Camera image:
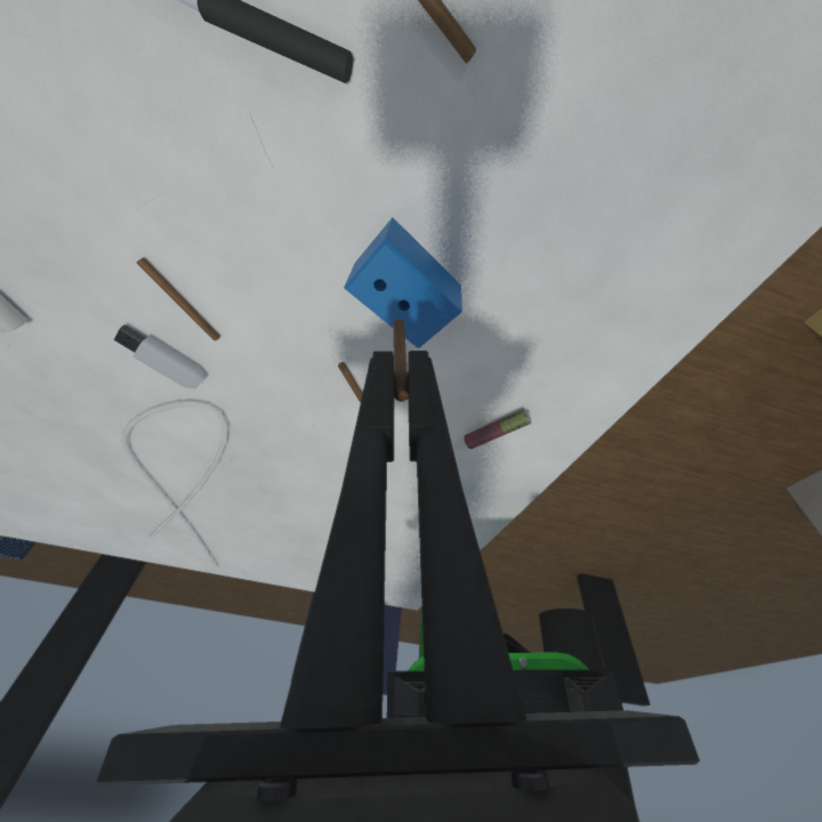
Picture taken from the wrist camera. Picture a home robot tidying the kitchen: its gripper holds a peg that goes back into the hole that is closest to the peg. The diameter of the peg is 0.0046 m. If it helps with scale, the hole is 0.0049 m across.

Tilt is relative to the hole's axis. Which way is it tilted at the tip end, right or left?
left
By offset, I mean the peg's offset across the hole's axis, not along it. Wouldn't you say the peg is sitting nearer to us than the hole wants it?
No
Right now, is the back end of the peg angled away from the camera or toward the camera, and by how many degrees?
Toward the camera, 5 degrees
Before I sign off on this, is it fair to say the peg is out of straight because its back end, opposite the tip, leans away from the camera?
No
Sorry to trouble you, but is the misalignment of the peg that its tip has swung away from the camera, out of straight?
Yes
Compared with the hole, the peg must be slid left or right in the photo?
Right
